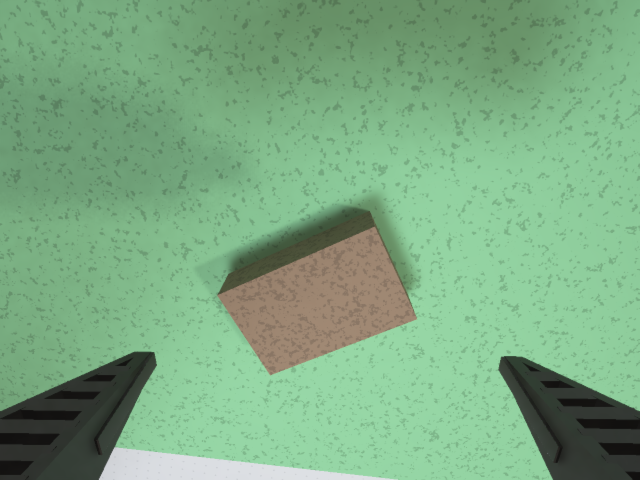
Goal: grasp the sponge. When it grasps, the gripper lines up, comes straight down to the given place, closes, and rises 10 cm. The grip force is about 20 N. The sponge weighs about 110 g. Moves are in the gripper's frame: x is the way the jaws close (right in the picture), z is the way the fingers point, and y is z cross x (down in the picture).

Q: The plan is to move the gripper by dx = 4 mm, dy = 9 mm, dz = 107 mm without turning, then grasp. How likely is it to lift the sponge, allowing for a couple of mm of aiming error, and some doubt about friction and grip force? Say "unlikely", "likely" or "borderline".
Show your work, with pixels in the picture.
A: Open fingertips: (248, 242) and (422, 243)
Their height above the table: 11 mm
Way in: clear.
The fingers overlap it by 14 mm from their tips.
They meet a corner or a slope.
That's too steep for friction to hold.
Answer: unlikely

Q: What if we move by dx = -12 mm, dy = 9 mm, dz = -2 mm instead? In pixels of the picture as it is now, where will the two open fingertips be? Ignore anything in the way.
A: (115, 386) and (451, 391)

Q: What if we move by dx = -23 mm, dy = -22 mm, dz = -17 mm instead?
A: (2, 322) and (439, 327)

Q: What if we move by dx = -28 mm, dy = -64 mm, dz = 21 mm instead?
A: (48, 111) and (401, 111)

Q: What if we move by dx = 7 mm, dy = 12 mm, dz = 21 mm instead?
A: (208, 348) and (489, 351)

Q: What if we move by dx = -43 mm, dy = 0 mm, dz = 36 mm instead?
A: (79, 291) and (337, 294)

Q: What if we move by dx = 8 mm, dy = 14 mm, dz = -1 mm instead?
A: (189, 399) and (520, 404)

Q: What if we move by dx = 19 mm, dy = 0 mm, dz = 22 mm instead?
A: (241, 314) and (530, 317)
